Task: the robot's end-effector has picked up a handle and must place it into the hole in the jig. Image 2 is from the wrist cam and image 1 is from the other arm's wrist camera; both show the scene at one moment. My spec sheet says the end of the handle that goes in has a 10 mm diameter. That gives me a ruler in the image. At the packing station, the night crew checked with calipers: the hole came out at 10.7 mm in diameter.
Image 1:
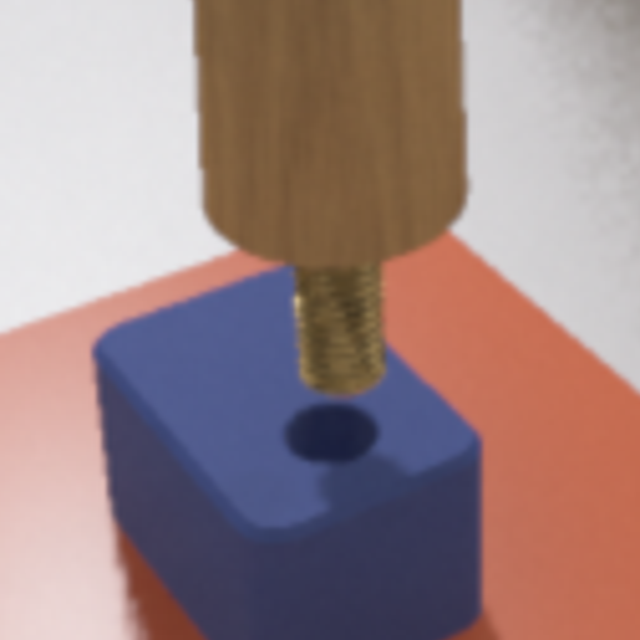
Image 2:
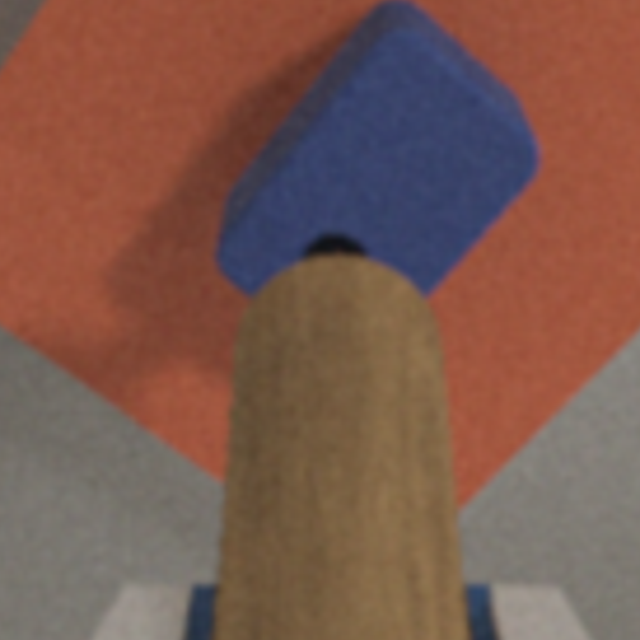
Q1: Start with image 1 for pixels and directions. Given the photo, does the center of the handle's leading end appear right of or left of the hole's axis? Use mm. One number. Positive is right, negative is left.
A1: +1.6

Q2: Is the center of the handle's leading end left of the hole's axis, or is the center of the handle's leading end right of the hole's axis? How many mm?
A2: right, 1.6 mm

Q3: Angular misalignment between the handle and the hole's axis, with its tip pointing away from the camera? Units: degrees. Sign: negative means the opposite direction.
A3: 0
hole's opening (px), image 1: (331, 432)
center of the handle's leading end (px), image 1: (342, 371)
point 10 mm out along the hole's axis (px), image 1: (327, 360)
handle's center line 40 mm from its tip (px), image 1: (329, 55)
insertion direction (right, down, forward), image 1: [0.00, 0.87, 0.48]
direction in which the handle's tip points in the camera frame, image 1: [0.00, 0.87, 0.48]
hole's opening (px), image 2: (333, 267)
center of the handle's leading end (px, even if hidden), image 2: (337, 296)
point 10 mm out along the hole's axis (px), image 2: (333, 290)
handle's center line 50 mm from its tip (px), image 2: (339, 443)
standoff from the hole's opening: 8.3 mm
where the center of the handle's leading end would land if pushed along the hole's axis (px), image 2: (337, 276)
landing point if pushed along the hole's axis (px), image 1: (345, 431)
